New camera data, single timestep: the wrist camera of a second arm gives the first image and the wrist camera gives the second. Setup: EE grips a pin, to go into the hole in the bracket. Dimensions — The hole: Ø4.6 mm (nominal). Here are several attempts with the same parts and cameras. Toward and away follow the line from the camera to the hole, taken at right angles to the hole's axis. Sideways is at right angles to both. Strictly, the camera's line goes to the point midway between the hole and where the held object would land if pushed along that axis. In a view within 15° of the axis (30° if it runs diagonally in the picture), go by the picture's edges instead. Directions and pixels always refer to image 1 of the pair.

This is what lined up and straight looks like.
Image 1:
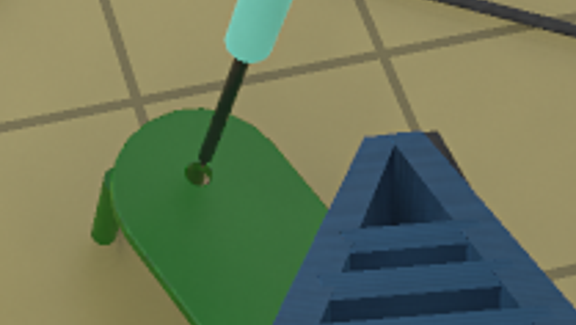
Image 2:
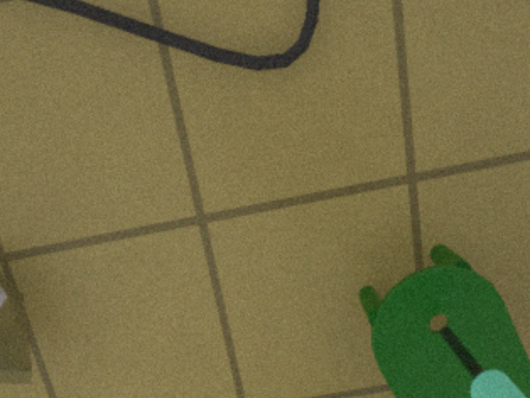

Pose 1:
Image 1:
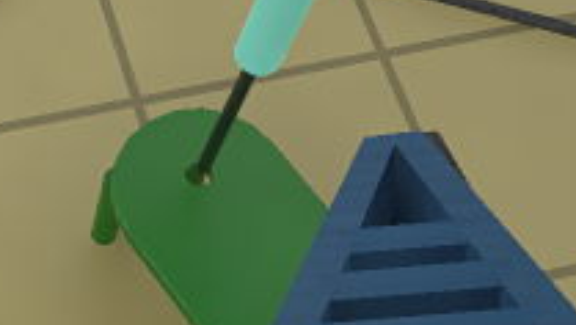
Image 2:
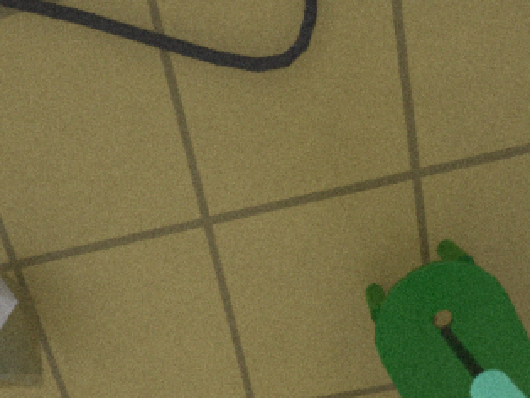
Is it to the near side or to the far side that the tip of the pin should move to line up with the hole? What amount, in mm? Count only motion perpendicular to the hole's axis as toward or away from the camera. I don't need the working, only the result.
far side, 1 mm
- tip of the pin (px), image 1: [198, 176]
